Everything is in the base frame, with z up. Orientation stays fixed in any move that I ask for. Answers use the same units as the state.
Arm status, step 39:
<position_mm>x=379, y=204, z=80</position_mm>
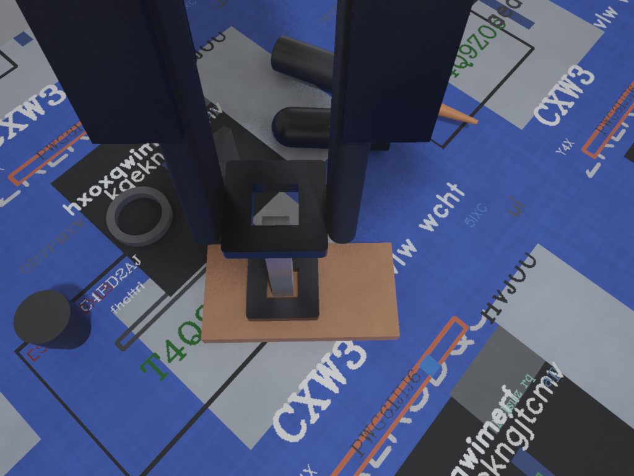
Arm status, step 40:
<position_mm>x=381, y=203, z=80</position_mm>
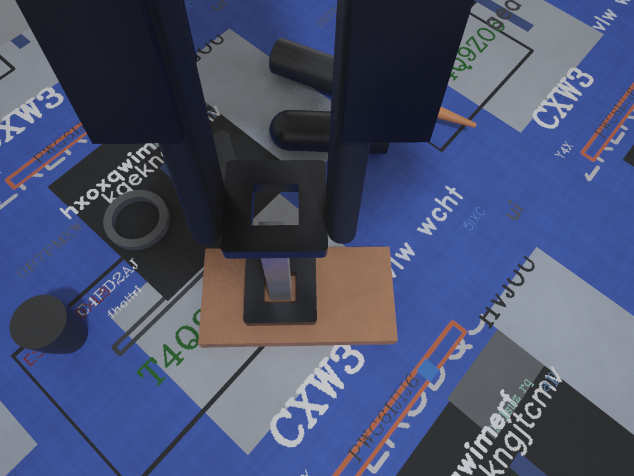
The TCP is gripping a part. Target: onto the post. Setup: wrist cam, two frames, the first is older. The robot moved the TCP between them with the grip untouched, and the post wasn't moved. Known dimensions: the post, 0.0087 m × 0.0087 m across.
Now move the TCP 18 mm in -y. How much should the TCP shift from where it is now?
x=0, y=-18, z=0
